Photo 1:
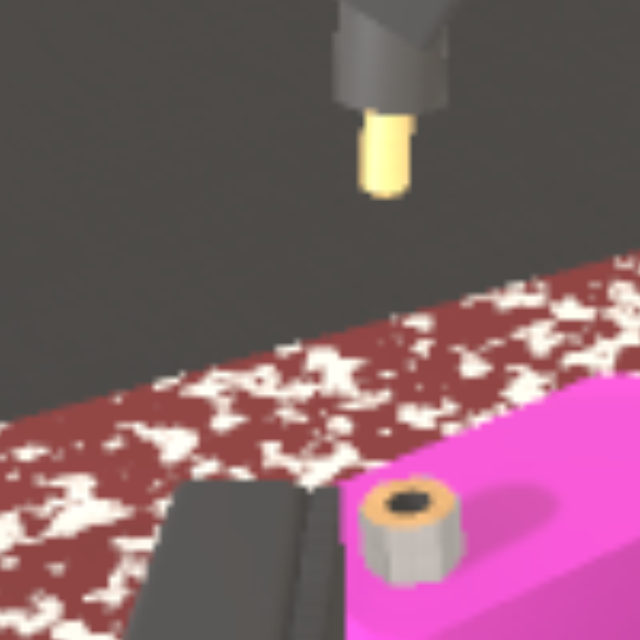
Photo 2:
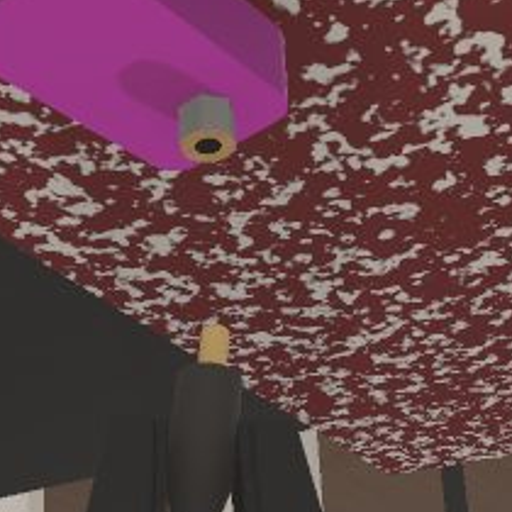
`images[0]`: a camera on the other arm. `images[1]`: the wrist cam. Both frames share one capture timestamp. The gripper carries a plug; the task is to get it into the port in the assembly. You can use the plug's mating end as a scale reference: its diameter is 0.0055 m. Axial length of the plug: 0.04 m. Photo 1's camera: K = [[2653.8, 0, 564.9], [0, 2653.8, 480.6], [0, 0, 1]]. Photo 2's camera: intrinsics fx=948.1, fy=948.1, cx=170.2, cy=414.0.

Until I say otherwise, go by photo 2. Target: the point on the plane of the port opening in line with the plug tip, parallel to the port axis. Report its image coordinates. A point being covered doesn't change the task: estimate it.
(208, 143)
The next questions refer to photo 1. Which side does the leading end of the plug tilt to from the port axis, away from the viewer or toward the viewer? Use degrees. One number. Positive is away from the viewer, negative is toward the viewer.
-6
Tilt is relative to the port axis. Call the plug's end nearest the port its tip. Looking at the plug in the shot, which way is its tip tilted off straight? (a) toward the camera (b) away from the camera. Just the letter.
a
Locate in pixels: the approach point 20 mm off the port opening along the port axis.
(393, 361)
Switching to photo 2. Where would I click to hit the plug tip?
(216, 328)
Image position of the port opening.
(208, 146)
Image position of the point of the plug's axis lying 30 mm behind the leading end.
(199, 469)
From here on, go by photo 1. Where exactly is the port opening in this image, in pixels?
(408, 502)
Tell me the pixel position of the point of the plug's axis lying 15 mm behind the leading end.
(390, 65)
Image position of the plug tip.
(383, 191)
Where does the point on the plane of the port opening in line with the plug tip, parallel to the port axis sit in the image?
(415, 503)
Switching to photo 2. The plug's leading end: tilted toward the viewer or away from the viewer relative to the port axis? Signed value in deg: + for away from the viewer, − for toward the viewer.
+8
